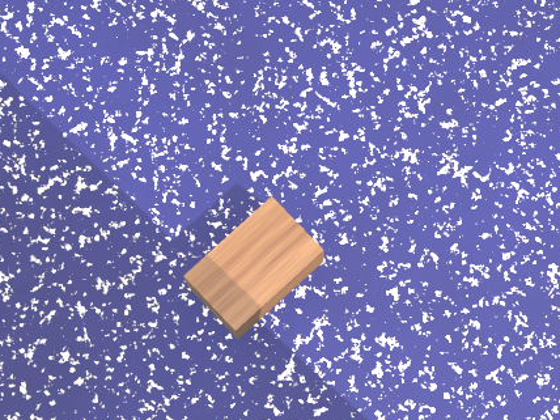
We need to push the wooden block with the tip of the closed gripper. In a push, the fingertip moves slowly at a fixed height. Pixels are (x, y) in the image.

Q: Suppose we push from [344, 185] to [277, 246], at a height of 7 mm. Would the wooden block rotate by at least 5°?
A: No
